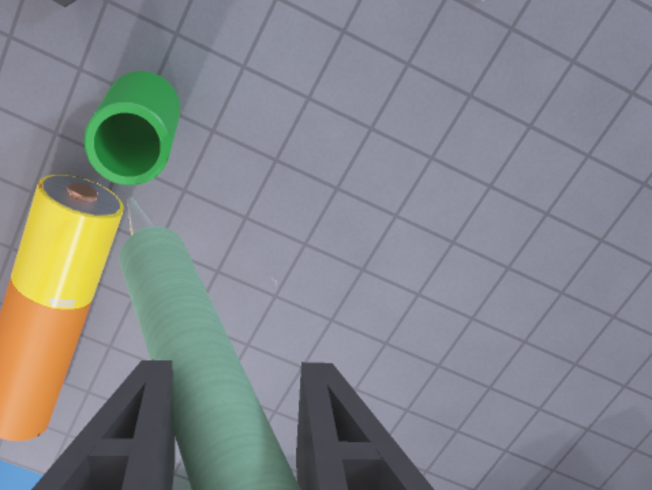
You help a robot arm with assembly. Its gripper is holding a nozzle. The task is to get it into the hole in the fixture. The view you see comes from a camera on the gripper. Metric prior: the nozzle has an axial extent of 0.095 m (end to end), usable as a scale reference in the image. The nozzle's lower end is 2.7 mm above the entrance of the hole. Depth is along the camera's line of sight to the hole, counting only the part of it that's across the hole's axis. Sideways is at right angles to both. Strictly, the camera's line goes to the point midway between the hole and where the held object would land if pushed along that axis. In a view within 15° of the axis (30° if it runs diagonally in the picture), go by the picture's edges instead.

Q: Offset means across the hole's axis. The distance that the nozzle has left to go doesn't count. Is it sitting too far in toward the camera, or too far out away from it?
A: Too far out away from it

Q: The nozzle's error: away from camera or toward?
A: Away from the camera.

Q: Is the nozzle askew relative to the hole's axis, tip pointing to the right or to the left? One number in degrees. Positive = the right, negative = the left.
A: -17
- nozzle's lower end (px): (130, 199)
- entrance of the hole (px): (127, 145)
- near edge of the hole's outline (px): (138, 115)
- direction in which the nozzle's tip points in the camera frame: [-0.28, -0.50, 0.82]
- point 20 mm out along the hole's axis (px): (112, 178)
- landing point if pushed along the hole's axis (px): (132, 195)
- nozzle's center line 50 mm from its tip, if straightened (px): (88, 320)
